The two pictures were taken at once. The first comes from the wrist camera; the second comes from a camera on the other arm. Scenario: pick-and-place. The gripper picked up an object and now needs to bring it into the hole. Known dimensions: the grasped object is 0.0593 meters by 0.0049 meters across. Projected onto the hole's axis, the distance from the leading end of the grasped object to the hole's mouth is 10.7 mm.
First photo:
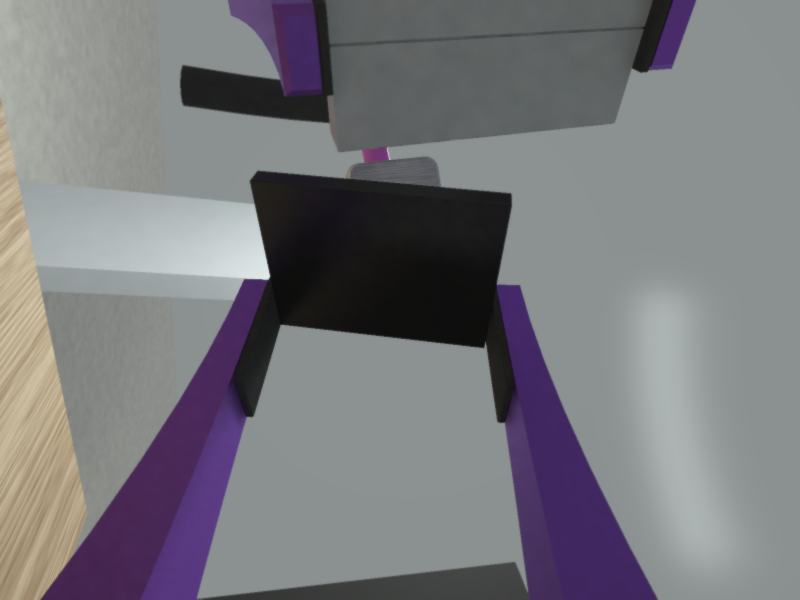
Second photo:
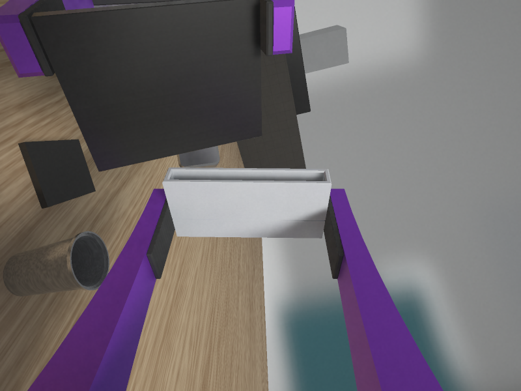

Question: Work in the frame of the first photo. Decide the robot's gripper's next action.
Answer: Turn the object 23 deg clockwise, as seen from its back end. Move the object 21.1 mm to the right and 8.5 mm further from the camera. Then slide it straight in.

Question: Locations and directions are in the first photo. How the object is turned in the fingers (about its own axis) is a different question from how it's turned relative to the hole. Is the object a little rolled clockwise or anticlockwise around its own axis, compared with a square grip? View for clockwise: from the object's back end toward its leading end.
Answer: Anticlockwise
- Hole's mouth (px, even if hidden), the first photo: (476, 128)
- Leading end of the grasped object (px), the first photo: (379, 186)
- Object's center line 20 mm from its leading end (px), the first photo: (380, 256)
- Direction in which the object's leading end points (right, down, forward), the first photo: [0.02, -0.74, -0.67]
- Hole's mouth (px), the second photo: (247, 175)
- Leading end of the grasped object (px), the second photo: (185, 149)
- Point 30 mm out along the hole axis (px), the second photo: (243, 102)
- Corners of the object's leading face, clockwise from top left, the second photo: (98, 164), (257, 130), (262, 136), (99, 172)
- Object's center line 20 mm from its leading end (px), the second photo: (174, 98)
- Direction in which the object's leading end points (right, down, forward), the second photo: [0.01, 0.75, 0.66]
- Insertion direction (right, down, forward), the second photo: [0.00, 0.75, 0.66]
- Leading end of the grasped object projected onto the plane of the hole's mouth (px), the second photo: (189, 172)
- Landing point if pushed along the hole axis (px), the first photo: (378, 141)
